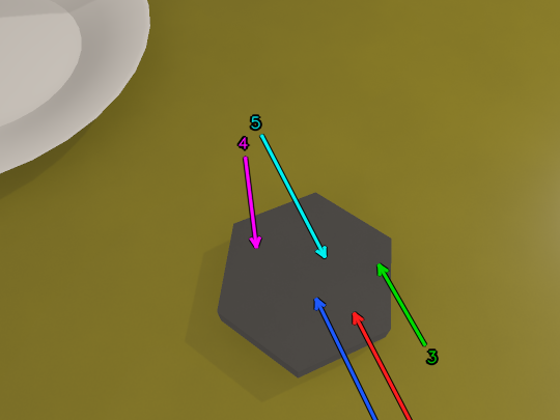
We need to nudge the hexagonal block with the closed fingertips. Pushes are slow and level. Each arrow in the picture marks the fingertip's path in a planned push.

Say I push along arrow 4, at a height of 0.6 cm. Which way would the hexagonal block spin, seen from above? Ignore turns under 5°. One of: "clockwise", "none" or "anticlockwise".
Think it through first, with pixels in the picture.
The push goes from (245, 157) to (256, 246).
In the picture, it goes mostly down.
The center of mass is at (307, 278).
The push's line passes left of the center of mass.
Pushing down, left of the center of mass, turns it counterclockwise.
Answer: anticlockwise
